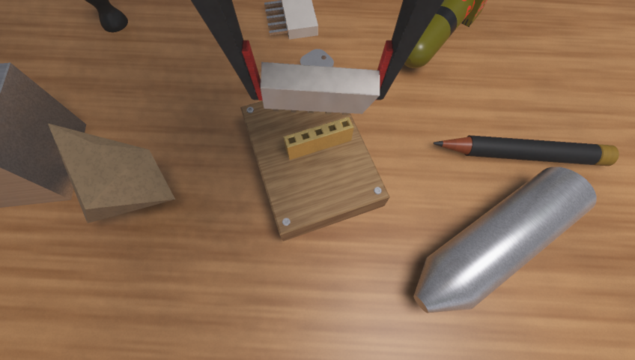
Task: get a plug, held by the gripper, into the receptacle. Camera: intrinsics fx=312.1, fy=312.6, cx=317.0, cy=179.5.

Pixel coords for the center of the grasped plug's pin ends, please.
(310, 110)
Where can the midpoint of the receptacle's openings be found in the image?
(318, 131)
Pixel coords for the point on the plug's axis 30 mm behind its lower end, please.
(318, 87)
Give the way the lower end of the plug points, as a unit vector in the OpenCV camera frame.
[-0.12, 0.07, 0.99]
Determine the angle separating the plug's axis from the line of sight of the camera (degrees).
17°
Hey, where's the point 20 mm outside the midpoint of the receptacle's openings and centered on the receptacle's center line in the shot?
(319, 110)
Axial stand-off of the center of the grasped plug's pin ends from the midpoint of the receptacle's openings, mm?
30.5 mm
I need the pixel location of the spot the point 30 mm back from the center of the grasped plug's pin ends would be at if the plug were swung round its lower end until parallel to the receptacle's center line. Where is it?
(309, 63)
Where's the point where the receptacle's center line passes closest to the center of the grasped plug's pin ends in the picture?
(319, 97)
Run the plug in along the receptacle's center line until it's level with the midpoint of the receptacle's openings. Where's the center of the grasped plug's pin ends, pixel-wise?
(311, 143)
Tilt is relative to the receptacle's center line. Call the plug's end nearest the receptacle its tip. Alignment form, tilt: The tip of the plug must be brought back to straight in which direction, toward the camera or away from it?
The tip must be brought back 19° toward the camera.
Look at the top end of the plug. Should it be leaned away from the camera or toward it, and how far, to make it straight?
Away from the camera, 19 degrees
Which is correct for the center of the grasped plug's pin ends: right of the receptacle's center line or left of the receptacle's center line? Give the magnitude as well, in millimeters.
Left, 4.0 mm
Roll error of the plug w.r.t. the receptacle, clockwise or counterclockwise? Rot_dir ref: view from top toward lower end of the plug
Clockwise
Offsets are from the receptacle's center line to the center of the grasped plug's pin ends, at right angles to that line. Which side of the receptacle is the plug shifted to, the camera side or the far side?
The camera side, 7.7 mm.
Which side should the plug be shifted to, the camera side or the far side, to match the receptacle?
The far side, 7.7 mm.
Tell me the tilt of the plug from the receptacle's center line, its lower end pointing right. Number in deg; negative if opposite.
-7
